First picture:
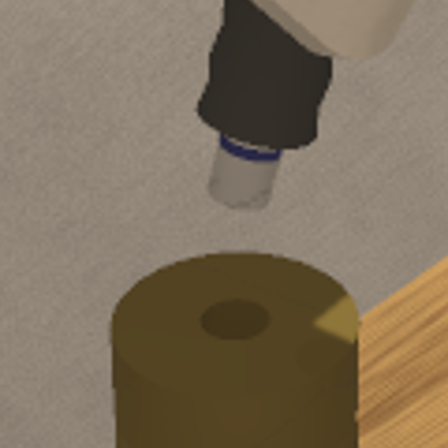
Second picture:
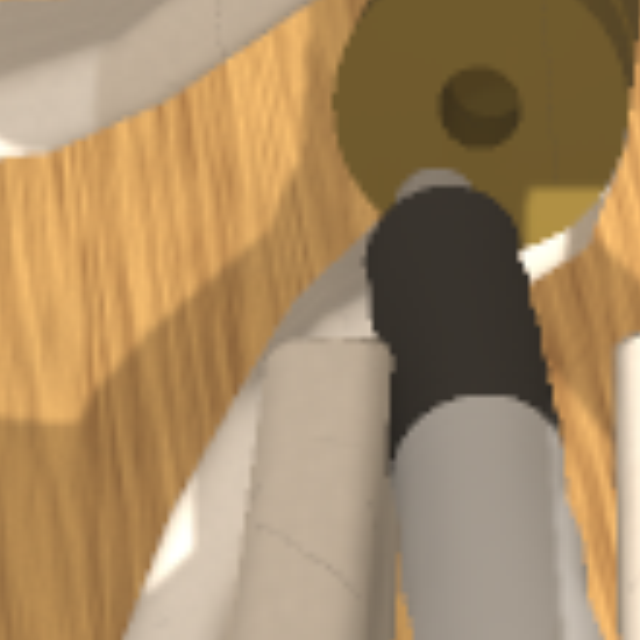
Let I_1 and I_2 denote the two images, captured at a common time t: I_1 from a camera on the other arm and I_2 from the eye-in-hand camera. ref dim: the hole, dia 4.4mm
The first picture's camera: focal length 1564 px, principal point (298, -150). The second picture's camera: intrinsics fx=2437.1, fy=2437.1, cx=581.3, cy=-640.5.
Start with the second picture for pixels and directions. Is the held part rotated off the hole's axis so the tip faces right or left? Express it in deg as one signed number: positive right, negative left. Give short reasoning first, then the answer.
Tip at (434, 202)
20 mm back along its center line: (475, 458)
If it were straight, that would be at (373, 392)
The difference has a component of 117.8 px right
At about 24.94 px/mm, that's 117.8 / 24.94 = 4.7 mm
Its tail end leans asin(4.7 / 20) = 14° that way, so its tip points left
Answer: -14
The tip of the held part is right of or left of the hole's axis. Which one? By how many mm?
0.8 mm left
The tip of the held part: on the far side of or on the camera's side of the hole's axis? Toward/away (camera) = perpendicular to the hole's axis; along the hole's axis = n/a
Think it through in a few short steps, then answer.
The second picture: tip at (434, 202), hole at (480, 108)
The first picture: tip at (237, 196), hole at (235, 319)
Let g be the gap along the axis, d the offset away from the second picture's camera, and s the offset to the right in the second picture
s ≈ -0.8 mm
In the second picture it looks 4.8 mm out along the axis: 0.34 g + 0.94 d + 0.01 s = 4.8
In the first picture it looks 7.0 mm out along the axis: 0.83 g - 0.47 d + 0.31 s = 7.0
Solving: g = 9.7 mm, d = 1.6 mm
Answer: far side
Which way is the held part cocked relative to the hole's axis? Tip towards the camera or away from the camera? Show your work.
Tip at (434, 202)
20 mm back along its center line: (475, 458)
If it were straight, that would be at (373, 392)
The difference has a component of 37.5 px away from the camera
At about 24.26 px/mm, that's 37.5 / 24.26 = 1.5 mm
Its tail end leans asin(1.5 / 20) = 4° that way, so its tip points towards the camera
Answer: towards
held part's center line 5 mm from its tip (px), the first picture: (257, 119)
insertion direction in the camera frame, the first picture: [0.00, 0.95, 0.30]
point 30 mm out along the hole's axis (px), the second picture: (401, 365)
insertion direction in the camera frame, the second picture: [0.06, -0.04, 1.00]
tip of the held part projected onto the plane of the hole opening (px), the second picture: (457, 132)
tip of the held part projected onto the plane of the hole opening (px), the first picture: (239, 335)
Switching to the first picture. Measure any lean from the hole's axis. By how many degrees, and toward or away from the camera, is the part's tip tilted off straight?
4 degrees, toward the camera.
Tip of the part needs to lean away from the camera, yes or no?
Yes
